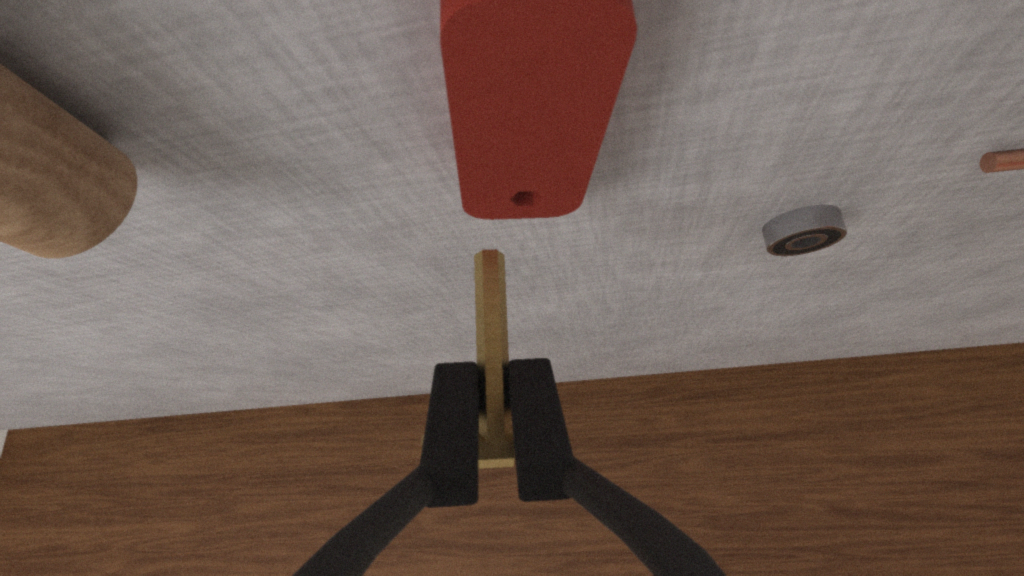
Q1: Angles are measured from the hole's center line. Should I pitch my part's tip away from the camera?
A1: Yes.
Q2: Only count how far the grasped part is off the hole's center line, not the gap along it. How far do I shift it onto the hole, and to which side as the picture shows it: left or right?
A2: 10 mm to the right
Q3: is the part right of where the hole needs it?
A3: no
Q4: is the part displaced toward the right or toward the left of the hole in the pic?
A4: toward the left
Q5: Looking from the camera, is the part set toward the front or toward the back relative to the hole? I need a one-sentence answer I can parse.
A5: It is set toward the back.
